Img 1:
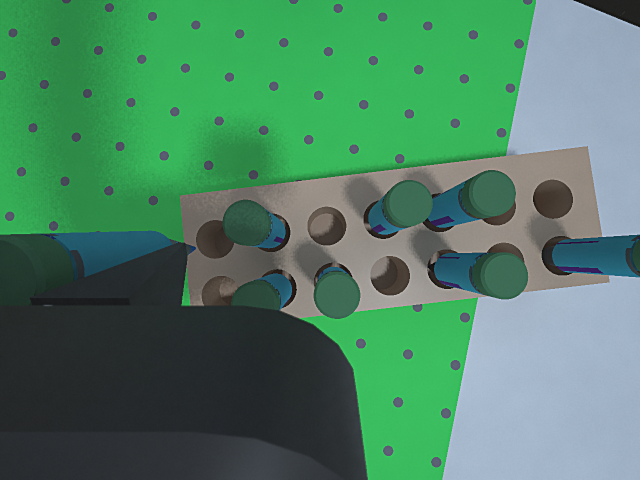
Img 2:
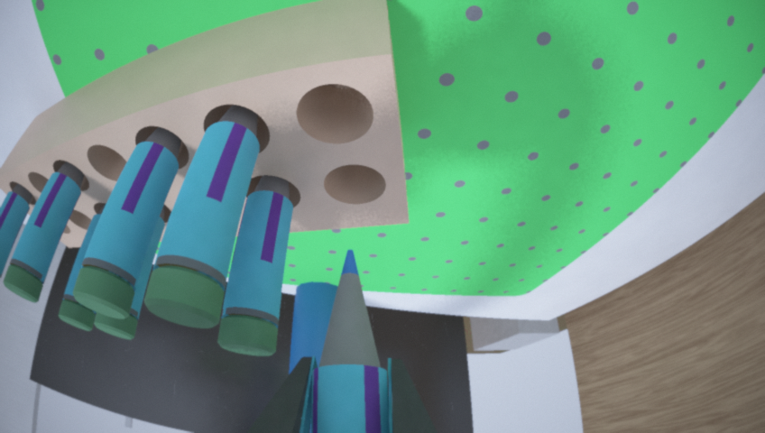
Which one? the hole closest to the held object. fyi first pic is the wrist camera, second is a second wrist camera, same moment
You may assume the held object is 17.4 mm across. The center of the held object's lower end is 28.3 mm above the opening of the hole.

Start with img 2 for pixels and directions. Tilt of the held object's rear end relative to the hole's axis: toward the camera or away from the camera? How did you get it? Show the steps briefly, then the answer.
If it were straight, the held object would be seen about 62° from end-on
It's seen about 57° from end-on
Its rear end leans 62 - 57 = 5° toward the camera, so its leading end points away from the camera
Answer: toward
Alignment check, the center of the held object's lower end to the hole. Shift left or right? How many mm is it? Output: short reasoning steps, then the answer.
Leading end at (350, 250), hole at (354, 185)
Gap along the axis ≈ 28.3 mm
Pushed straight in, it lands at (353, 175)
Its miss has a component of 1.9 px left
Scale that way ≈ 2.96 px/mm
Offset = 1.9 / 2.96 = 0.6 mm
Answer: right, 0.6 mm
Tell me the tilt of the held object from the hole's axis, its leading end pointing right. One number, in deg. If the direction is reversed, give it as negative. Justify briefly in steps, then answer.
Leading end at (350, 250)
30 mm back along its center line: (349, 354)
If it were straight, that would be at (347, 357)
The difference has a component of 1.8 px right
At about 4.12 px/mm, that's 1.8 / 4.12 = 0.4 mm
Its rear end leans asin(0.4 / 30) = 1° that way, so its leading end points left
Answer: -1
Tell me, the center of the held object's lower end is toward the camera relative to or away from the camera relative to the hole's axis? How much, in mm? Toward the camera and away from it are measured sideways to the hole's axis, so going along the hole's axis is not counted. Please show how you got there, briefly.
Img 2: leading end at (350, 250), hole at (354, 185)
Img 1: leading end at (194, 248), hole at (215, 239)
Let g be the gap along the axis, d the offset away from img 2's camera, and s the offset to the right in img 2
s ≈ -0.6 mm
In img 2 it looks 18.4 mm out along the axis: 0.77 g + 0.63 d = 18.4
In img 1 it looks 5.5 mm across the axis (down is positive): -1.0 d + 0.04 s = 5.5
Solving: g = 28.4 mm, d = -5.5 mm
Answer: toward, 5.5 mm
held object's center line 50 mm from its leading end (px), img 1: (122, 259)
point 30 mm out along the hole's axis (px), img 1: (192, 236)
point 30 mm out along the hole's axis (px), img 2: (352, 265)
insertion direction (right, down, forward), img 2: [-0.02, -0.83, 0.56]
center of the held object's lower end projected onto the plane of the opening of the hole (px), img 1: (215, 249)
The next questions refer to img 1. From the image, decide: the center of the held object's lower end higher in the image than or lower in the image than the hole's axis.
lower
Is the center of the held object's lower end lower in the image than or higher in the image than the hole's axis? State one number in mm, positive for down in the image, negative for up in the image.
5.5
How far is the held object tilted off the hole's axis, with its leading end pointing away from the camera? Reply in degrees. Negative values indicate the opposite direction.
-1
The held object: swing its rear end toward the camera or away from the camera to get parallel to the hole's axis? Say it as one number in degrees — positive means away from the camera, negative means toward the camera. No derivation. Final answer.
-1
